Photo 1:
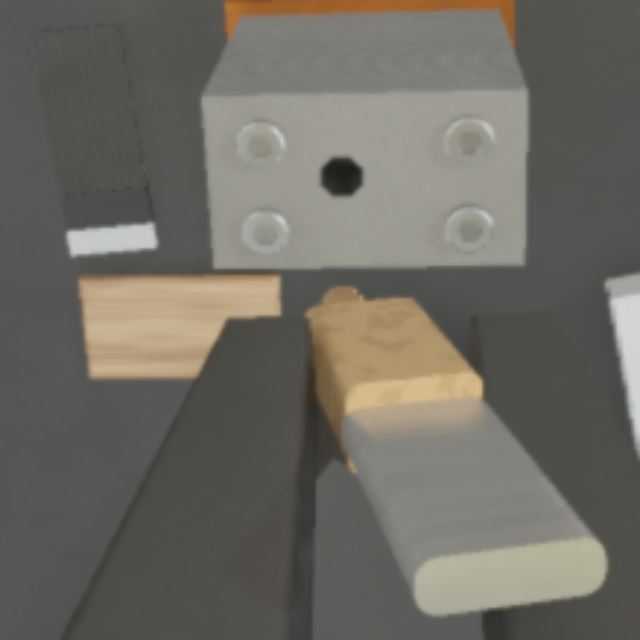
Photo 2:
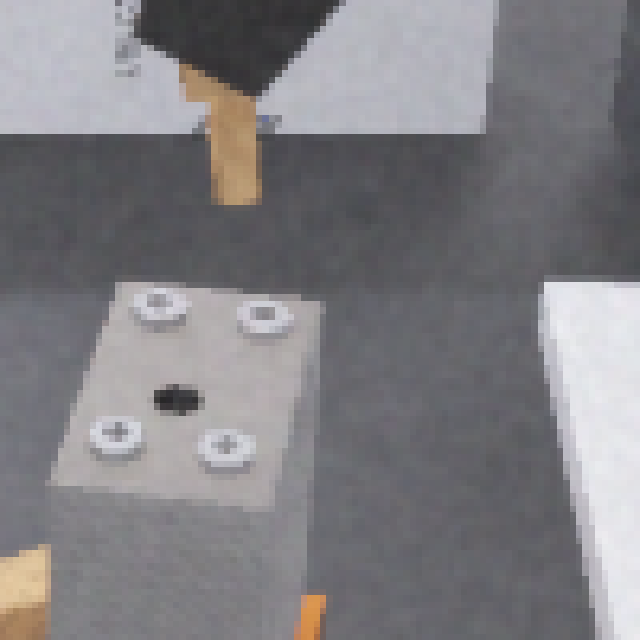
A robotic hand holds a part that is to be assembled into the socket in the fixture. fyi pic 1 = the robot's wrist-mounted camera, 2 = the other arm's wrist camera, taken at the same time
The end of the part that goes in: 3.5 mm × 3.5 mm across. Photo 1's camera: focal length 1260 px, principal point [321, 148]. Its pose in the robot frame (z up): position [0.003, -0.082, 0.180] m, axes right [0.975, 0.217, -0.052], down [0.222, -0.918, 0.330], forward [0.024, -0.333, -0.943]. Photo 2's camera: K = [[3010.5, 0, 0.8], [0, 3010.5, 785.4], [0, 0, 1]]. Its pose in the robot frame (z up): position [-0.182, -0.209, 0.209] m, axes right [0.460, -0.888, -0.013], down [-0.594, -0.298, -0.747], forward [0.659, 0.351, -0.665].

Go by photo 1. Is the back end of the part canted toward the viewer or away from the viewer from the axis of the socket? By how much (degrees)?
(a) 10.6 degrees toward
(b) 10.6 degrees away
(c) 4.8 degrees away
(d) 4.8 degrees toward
a

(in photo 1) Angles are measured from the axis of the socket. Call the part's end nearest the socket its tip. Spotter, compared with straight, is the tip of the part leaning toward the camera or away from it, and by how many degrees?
Away from the camera, 10.6°

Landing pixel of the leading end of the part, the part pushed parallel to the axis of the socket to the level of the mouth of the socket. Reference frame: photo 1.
[349, 217]

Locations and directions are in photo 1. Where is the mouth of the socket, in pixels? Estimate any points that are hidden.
[341, 177]

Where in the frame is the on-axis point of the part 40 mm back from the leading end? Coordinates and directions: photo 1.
[481, 528]

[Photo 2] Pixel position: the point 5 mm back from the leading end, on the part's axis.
[233, 135]

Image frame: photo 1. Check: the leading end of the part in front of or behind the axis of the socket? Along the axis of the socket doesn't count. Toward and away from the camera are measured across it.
behind

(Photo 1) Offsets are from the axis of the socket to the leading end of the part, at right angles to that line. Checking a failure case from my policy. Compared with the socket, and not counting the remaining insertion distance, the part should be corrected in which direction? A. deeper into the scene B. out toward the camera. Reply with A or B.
B

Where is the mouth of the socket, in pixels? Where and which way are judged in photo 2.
[177, 400]

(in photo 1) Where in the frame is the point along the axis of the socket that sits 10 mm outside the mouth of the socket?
[337, 216]

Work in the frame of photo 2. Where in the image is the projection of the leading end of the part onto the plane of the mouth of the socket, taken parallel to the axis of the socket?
[229, 401]

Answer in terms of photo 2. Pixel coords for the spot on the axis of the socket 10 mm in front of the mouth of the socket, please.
[181, 296]

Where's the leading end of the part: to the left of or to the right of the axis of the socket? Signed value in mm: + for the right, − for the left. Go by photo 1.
1

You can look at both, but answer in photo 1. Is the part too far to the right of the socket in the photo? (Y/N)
Y

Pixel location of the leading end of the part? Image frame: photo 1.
[341, 306]

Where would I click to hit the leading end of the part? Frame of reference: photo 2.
[238, 198]

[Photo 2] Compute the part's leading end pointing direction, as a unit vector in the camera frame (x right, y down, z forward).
[0.11, 0.88, 0.45]
